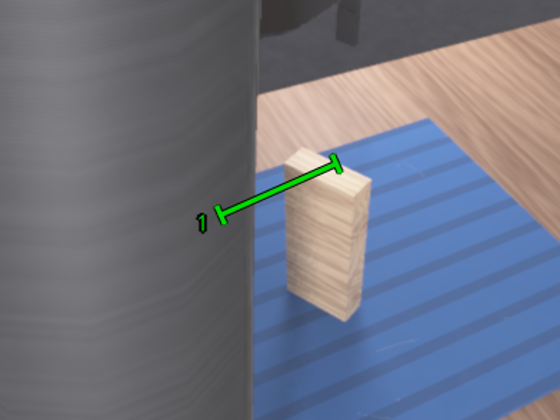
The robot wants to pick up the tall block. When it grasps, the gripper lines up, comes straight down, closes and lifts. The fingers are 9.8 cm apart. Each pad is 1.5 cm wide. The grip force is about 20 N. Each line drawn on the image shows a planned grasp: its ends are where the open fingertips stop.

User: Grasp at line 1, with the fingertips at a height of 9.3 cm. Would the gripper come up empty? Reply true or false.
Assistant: true
